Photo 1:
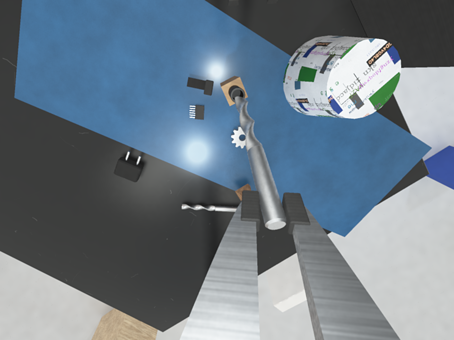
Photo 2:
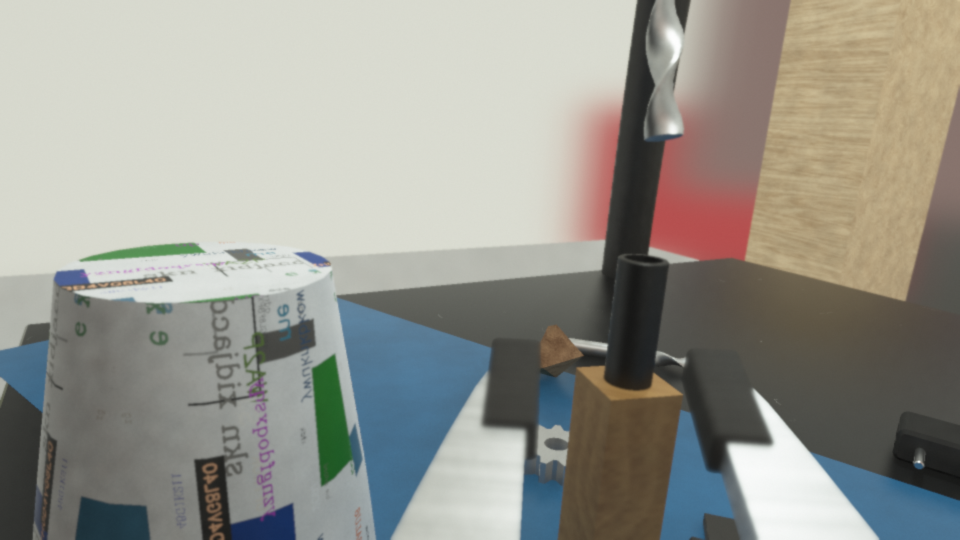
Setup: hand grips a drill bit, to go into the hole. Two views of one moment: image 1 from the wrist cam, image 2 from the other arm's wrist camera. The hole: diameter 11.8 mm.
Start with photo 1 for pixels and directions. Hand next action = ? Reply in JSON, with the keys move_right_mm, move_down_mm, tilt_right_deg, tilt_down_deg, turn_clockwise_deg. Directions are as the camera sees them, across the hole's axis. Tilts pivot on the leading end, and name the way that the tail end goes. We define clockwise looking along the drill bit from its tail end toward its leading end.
{"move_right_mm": 1.0, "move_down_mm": 0.1, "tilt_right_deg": -4, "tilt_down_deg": -23, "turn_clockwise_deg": 0}
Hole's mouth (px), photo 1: (237, 95)
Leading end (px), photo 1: (240, 99)
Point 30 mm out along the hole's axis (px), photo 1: (240, 98)
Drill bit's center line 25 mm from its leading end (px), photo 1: (245, 116)
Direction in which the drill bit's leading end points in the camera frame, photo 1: [-0.11, -0.75, 0.66]
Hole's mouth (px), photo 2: (643, 258)
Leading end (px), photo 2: (663, 137)
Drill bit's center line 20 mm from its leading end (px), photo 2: (664, 73)
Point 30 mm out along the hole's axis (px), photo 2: (657, 159)
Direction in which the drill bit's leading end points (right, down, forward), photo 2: [-0.06, 0.99, -0.15]
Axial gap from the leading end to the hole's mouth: 36.3 mm
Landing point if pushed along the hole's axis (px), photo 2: (647, 259)
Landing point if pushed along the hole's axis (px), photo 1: (236, 95)
